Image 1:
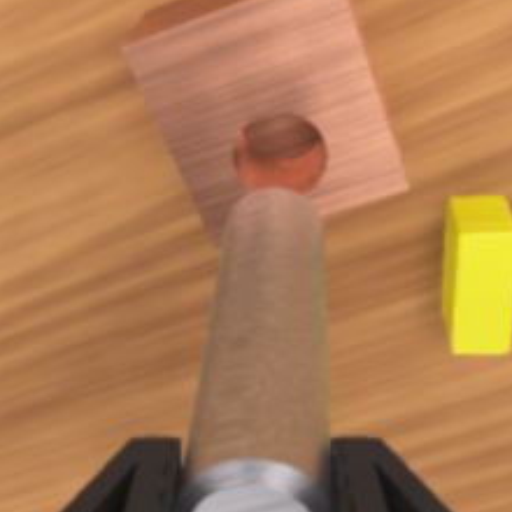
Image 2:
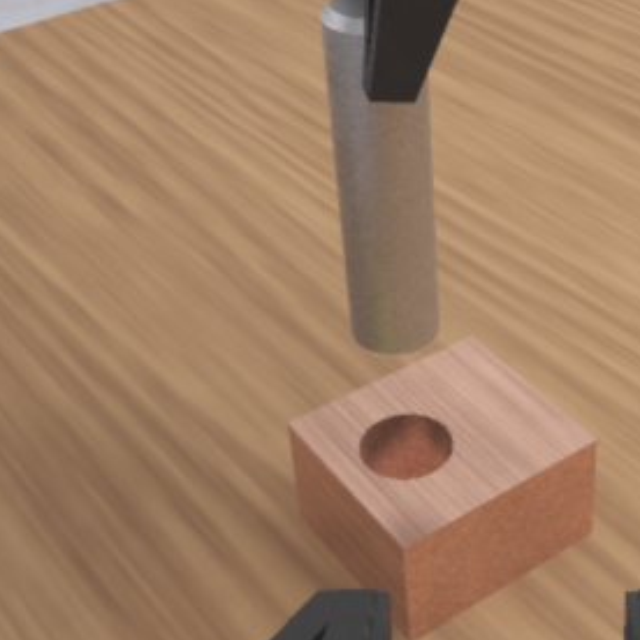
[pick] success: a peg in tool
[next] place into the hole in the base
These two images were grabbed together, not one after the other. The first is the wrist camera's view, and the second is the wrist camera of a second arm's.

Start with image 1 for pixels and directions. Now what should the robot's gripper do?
It's lined up and straight, so guide it straight in.
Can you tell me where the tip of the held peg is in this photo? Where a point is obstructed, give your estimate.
[275, 226]
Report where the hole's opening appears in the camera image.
[280, 156]
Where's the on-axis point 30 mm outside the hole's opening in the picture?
[275, 218]
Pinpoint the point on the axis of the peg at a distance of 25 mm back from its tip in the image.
[269, 298]
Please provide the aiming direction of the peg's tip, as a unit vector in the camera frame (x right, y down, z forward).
[0.06, -0.48, 0.87]
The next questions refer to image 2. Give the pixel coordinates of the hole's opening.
[406, 445]
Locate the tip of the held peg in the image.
[396, 333]
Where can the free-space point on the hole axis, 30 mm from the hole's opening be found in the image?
[398, 342]
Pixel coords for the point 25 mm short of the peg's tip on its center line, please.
[389, 235]
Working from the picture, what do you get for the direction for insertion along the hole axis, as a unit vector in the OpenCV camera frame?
[0.00, 0.80, 0.59]
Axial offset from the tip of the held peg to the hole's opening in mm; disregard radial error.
32 mm
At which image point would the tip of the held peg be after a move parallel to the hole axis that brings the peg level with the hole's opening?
[404, 446]
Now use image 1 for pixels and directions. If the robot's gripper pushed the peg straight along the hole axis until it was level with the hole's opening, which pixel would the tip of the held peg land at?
[280, 158]
